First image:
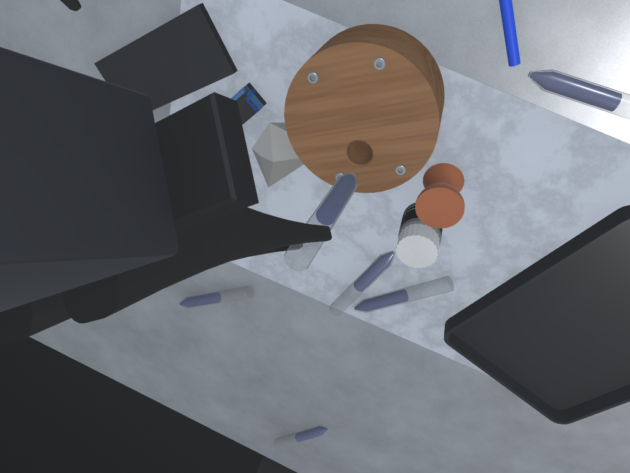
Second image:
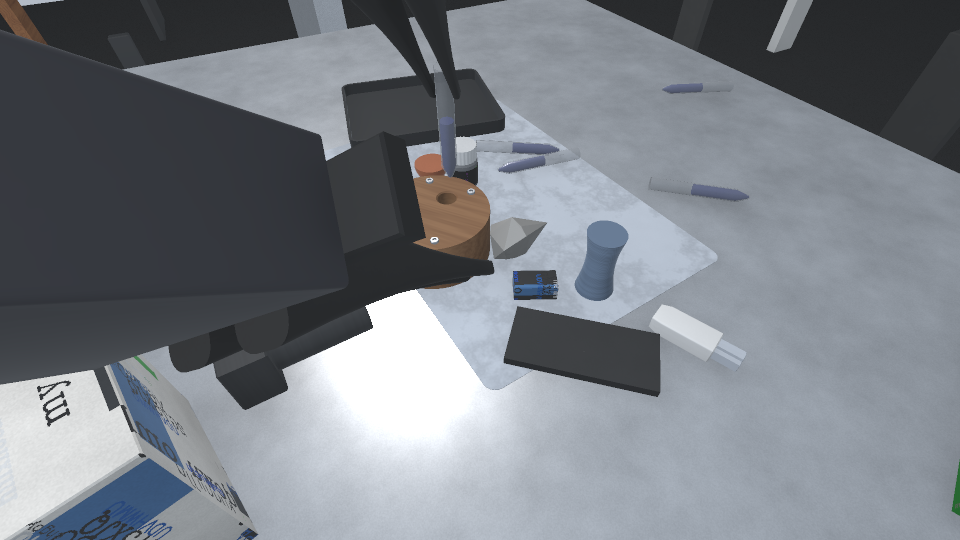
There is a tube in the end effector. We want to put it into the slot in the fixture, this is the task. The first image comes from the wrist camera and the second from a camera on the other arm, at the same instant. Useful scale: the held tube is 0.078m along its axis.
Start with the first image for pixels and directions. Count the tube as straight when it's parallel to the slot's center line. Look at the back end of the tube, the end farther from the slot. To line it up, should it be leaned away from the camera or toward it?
Away
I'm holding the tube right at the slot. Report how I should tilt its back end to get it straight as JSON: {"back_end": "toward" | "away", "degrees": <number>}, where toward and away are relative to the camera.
{"back_end": "away", "degrees": 2}
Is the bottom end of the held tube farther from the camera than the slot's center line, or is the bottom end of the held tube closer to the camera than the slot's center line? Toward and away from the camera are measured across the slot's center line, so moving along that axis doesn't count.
Farther
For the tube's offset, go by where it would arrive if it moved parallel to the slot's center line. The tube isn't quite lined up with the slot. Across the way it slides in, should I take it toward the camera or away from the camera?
toward
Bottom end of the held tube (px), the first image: (352, 175)
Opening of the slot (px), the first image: (358, 153)
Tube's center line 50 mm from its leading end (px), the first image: (320, 223)
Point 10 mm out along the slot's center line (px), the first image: (354, 162)
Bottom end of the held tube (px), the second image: (450, 176)
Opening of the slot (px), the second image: (446, 197)
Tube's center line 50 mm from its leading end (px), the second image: (445, 111)
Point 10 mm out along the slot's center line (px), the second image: (445, 185)
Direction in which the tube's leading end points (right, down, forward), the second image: [0.00, 0.62, 0.78]
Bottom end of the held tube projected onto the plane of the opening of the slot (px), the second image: (451, 194)
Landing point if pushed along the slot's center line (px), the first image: (358, 162)
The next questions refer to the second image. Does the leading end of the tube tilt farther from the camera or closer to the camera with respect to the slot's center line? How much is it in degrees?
Farther, 5 degrees
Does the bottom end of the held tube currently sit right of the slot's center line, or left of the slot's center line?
Right
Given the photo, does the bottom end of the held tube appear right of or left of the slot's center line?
Right
